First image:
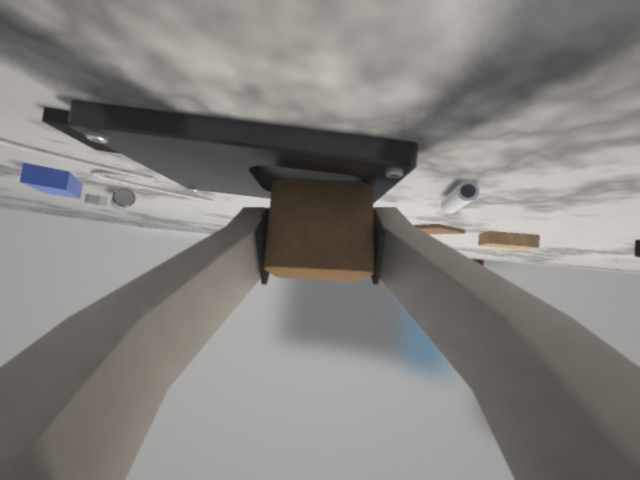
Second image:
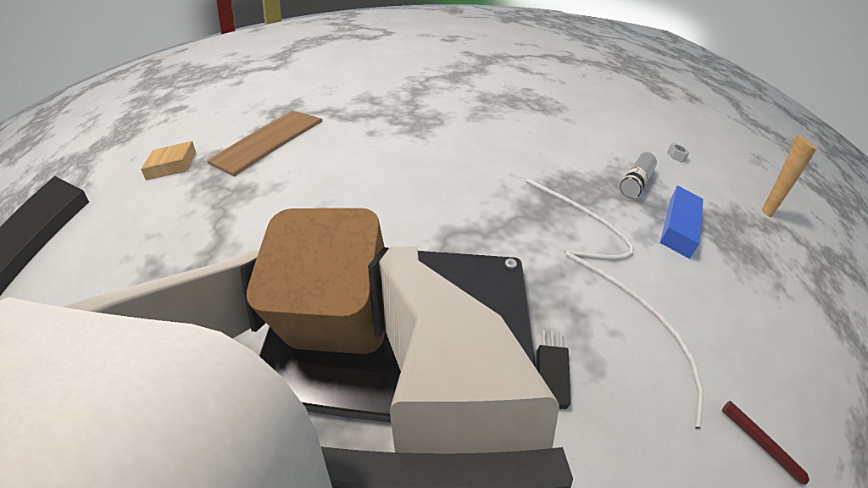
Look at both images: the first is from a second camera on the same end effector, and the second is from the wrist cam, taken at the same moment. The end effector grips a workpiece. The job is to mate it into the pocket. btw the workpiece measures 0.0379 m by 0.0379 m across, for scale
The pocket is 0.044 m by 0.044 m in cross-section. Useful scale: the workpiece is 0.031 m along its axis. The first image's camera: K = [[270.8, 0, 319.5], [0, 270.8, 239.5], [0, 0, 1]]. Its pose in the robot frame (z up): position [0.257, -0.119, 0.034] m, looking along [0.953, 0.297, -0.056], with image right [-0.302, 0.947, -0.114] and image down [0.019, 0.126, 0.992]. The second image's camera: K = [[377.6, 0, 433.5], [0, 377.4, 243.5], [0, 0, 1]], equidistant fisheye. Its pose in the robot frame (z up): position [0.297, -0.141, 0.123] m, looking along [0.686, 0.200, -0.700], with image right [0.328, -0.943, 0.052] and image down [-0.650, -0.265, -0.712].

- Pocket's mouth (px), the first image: (309, 187)
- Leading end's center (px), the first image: (322, 200)
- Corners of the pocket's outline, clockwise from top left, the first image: (242, 162), (374, 178), (354, 203), (265, 192)
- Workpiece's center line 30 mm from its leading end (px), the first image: (318, 271)
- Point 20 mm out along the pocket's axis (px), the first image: (303, 235)
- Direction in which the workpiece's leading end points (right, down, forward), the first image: [0.05, -0.97, 0.23]
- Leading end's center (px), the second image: (336, 303)
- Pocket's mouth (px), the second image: (352, 315)
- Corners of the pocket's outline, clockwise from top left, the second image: (311, 267), (415, 275), (405, 374), (281, 359)
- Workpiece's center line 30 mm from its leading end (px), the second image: (313, 258)
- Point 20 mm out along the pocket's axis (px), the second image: (345, 281)
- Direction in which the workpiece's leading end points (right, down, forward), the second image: [0.02, 0.58, 0.82]
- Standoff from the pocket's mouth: 4.4 mm
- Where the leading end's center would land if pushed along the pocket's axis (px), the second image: (338, 310)
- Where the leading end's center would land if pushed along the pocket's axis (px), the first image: (323, 189)
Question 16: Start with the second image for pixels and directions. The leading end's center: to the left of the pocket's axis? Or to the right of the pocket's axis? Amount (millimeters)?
Left, 4.5 mm
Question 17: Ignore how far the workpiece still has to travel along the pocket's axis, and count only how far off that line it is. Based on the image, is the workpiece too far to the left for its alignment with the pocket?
Yes
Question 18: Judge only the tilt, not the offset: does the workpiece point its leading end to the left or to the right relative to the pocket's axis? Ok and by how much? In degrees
Right, 7°
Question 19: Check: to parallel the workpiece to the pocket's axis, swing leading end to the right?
No
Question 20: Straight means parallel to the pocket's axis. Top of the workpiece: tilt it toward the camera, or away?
Away
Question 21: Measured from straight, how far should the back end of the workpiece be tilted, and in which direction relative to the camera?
8°, away from the camera
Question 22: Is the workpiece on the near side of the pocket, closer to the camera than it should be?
No
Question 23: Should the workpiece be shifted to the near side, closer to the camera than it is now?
Yes
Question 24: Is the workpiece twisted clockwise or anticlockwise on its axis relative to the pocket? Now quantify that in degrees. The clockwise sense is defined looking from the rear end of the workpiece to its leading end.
Anticlockwise, 1°
